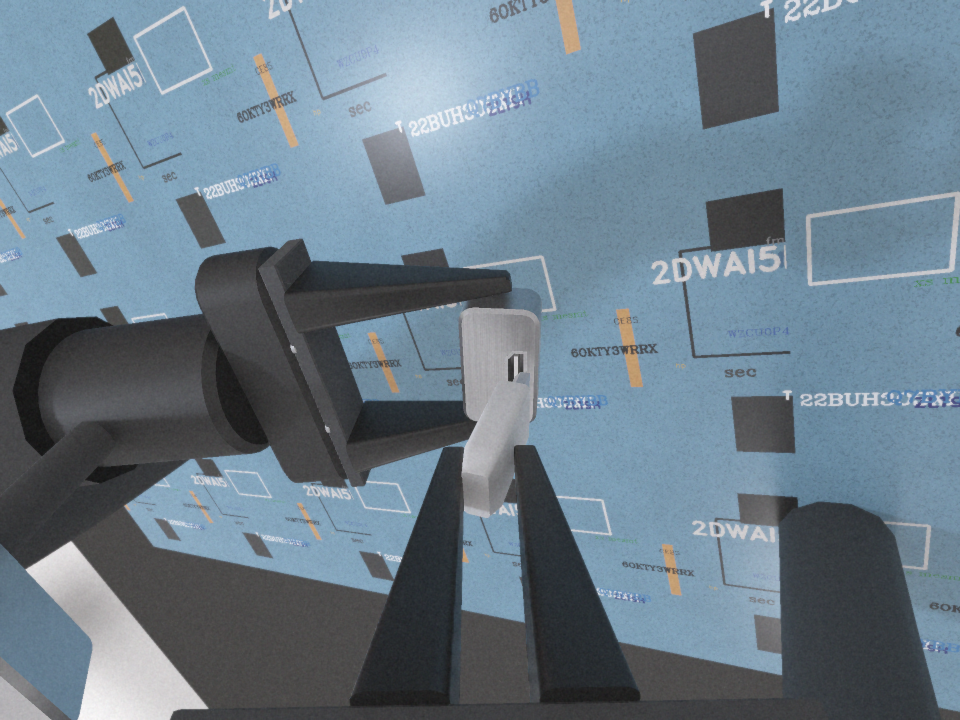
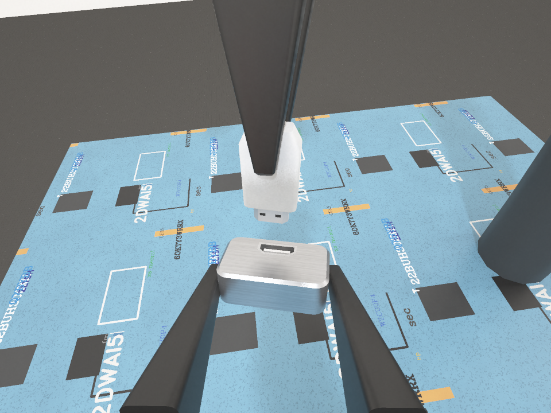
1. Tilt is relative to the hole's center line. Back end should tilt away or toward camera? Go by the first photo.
toward
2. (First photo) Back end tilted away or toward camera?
away
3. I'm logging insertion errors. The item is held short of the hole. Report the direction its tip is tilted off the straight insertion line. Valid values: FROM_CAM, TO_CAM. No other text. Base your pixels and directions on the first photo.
TO_CAM
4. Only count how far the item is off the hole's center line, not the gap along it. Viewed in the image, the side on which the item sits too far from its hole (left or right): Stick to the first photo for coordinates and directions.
Right
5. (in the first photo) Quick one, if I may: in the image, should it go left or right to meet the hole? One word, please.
left
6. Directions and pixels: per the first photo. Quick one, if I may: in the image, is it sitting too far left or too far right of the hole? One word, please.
right
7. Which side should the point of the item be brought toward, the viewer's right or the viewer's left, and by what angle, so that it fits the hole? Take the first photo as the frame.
The viewer's left, 10°
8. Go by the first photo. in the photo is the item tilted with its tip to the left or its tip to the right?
right
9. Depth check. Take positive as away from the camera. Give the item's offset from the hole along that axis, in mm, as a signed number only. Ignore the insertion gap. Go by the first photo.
-3
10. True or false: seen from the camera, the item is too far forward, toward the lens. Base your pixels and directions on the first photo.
True
